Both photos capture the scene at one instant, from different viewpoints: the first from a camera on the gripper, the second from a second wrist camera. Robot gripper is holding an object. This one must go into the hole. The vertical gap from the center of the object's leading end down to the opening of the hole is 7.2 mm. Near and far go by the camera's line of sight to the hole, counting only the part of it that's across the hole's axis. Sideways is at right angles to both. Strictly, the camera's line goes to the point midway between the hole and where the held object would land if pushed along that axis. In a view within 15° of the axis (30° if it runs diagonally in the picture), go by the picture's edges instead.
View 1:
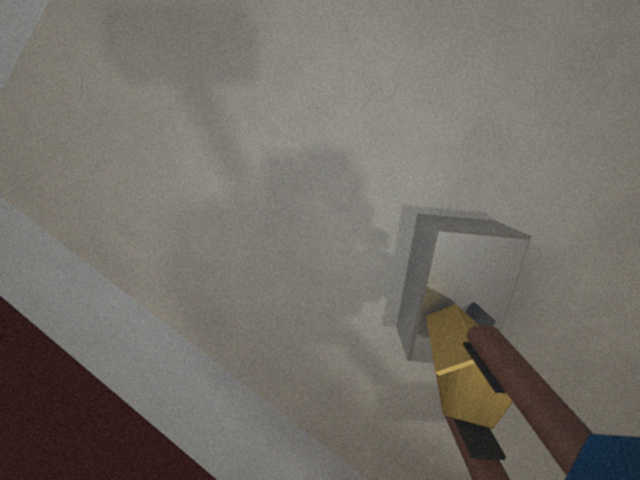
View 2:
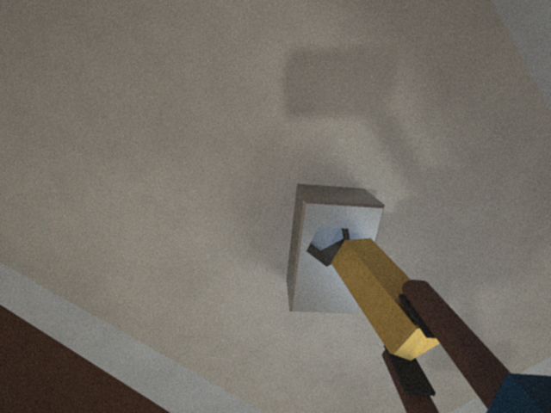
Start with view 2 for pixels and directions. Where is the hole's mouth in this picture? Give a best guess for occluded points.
(330, 245)
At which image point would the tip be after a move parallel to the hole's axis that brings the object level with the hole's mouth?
(349, 248)
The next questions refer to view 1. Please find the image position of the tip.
(450, 328)
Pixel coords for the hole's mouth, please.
(467, 326)
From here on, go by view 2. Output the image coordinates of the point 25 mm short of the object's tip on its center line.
(371, 278)
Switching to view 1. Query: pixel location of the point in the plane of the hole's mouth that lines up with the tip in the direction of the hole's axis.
(446, 322)
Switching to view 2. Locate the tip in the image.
(352, 253)
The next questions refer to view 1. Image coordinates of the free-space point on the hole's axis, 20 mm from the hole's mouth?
(482, 345)
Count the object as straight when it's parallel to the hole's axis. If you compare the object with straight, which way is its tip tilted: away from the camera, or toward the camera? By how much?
Away from the camera, 15 degrees
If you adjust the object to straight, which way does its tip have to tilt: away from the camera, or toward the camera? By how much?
Toward the camera, 15 degrees
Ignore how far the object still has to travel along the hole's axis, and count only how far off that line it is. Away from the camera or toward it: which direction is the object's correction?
Away from the camera.
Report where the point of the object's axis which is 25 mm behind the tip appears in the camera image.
(457, 346)
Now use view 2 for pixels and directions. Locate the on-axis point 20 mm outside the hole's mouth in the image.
(337, 260)
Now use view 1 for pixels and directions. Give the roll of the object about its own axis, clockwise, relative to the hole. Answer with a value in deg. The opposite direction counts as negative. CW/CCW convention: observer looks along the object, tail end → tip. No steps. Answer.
0
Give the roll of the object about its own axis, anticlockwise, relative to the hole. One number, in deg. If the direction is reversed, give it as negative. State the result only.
0
